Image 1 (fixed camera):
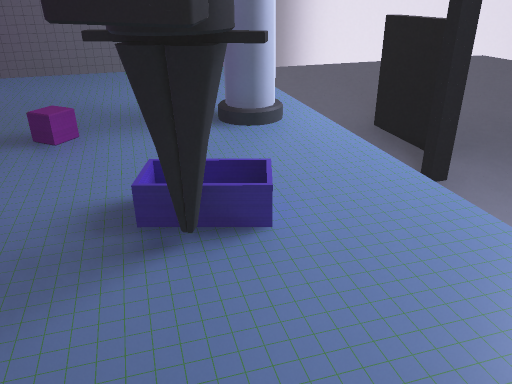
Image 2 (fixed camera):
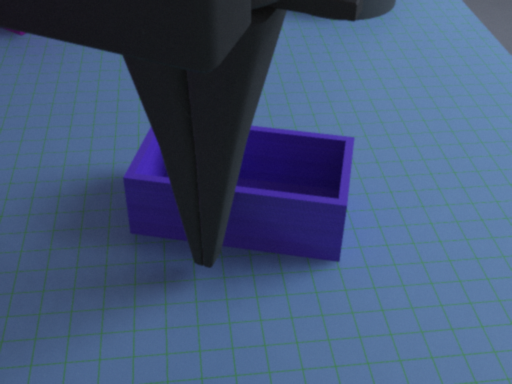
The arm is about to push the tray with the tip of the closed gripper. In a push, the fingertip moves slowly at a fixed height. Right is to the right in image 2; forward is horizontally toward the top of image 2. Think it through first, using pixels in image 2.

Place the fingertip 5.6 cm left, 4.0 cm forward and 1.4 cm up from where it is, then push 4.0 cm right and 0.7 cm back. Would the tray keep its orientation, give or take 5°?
Center of mass: (243, 190)
Path: (93, 177) to (175, 187)
Looking along the push, its line passes 1.6 cm right of the center of mass.
Pushing on the right turns it counterclockwise.
Answer: No.
